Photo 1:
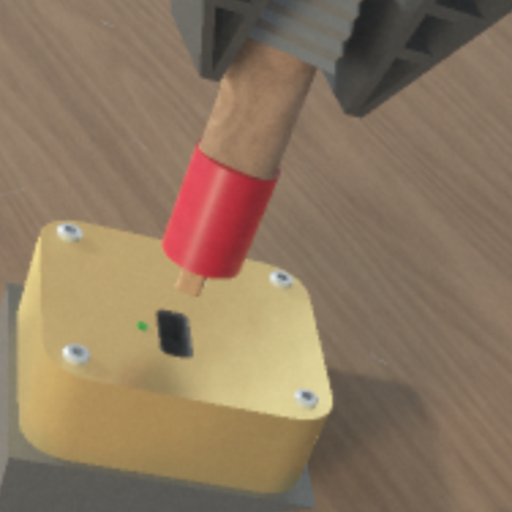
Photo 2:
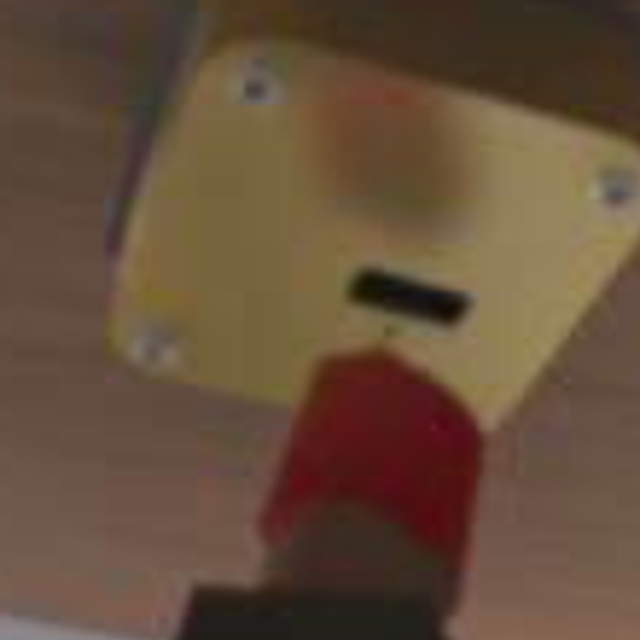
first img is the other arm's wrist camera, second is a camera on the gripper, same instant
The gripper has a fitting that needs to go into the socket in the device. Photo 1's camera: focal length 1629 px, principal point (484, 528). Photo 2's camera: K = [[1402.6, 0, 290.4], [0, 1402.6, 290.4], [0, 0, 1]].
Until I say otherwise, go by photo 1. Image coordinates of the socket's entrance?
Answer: (174, 333)
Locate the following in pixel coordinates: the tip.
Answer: (191, 283)
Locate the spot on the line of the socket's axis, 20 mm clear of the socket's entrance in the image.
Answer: (207, 241)
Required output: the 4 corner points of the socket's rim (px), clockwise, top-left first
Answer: (158, 310), (185, 315), (191, 357), (163, 352)
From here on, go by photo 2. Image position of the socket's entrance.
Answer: (409, 298)
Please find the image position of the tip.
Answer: (406, 380)
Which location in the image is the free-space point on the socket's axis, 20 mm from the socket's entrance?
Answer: (406, 452)
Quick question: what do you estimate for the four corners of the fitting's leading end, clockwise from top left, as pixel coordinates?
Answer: (352, 359), (377, 339), (460, 400), (434, 419)
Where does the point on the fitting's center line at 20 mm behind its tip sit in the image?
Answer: (368, 529)
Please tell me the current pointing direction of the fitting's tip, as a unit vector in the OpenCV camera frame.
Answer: [0.23, -0.63, 0.74]
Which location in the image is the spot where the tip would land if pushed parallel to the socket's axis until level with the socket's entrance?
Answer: (407, 299)
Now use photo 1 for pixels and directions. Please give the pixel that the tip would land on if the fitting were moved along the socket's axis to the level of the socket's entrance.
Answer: (173, 333)
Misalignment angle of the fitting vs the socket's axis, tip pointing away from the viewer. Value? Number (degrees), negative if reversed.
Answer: -12
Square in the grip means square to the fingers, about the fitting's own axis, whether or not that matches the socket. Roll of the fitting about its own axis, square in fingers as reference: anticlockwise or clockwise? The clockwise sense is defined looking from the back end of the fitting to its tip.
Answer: Clockwise
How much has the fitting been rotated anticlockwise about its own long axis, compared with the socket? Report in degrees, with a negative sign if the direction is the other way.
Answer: -18
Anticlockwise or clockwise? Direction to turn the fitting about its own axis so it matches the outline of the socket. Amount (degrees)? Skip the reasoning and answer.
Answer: Anticlockwise, 18 degrees
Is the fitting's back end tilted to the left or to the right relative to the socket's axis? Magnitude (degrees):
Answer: Right, 1 degree
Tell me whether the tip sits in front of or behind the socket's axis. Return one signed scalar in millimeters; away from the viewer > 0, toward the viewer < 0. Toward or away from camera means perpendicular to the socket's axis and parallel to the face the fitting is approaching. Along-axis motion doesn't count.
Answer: 0.0
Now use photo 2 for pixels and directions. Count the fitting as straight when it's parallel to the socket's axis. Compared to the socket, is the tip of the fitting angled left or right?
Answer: Right.
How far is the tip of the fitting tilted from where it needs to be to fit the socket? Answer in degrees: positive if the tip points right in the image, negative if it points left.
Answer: +9°
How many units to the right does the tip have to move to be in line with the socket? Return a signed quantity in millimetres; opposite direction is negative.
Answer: 0.1
